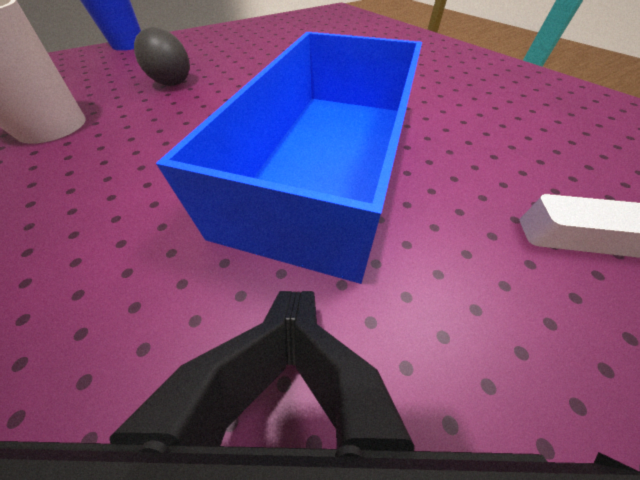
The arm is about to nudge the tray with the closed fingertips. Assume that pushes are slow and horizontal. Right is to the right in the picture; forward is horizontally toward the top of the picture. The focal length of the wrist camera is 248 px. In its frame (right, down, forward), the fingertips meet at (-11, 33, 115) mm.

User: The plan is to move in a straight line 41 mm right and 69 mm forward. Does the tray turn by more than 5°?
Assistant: Yes

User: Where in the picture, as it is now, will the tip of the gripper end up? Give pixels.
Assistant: (368, 203)

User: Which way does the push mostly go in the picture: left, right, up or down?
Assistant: up

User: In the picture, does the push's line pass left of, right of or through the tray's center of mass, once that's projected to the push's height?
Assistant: Right of it

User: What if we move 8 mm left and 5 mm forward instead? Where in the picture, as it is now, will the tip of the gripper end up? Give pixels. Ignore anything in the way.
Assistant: (280, 301)

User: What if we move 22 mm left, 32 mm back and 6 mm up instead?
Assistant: (231, 390)

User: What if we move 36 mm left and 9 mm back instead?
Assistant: (214, 332)
